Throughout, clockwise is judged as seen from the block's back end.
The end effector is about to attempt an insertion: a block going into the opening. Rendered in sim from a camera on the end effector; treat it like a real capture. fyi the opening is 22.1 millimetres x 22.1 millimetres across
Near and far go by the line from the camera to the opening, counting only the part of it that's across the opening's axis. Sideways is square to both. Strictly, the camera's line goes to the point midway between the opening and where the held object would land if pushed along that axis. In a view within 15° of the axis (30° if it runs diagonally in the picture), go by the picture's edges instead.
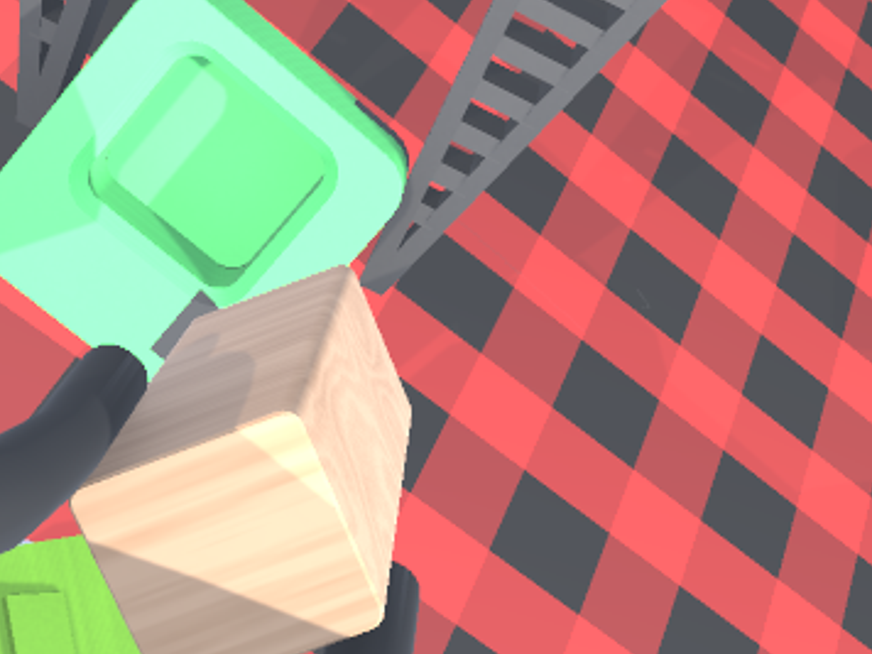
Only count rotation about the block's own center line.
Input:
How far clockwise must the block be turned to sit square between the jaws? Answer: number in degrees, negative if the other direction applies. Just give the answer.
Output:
-28.0
